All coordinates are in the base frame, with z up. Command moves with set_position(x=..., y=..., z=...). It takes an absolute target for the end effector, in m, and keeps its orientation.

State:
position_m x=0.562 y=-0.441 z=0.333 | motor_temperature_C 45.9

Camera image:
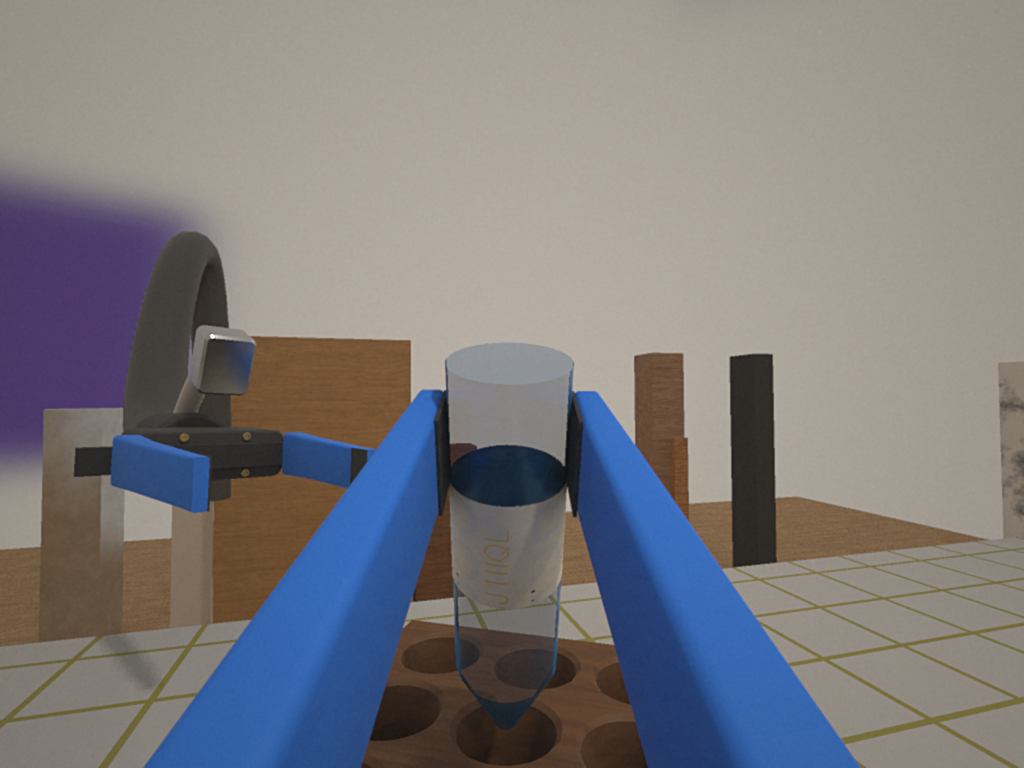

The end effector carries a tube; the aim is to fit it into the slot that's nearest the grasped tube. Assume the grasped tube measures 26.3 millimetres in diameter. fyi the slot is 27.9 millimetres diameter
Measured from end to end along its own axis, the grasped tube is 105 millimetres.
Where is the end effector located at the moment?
x=0.562 y=-0.441 z=0.333
